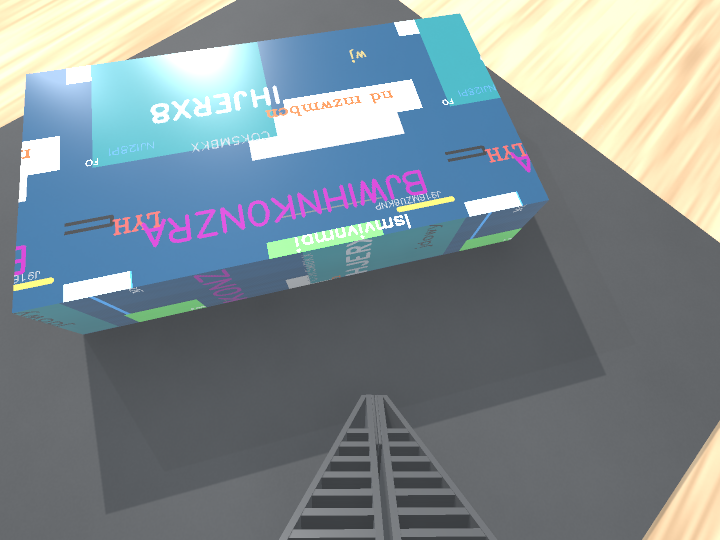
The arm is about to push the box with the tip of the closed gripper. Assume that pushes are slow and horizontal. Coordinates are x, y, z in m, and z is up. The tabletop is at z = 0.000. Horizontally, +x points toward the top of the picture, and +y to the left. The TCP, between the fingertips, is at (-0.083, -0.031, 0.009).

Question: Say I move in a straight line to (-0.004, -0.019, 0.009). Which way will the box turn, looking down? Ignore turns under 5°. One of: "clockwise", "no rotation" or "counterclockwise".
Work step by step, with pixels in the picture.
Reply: The push goes from (373, 412) to (340, 203).
In the picture, it goes mostly up.
The center of mass is at (284, 162). Projected to the push's height, it's at (287, 173).
The push's line passes right of the center of mass.
Pushing up, right of the center of mass, turns it counterclockwise.
Answer: counterclockwise

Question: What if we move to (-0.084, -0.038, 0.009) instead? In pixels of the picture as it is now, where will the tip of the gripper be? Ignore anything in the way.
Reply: (395, 416)
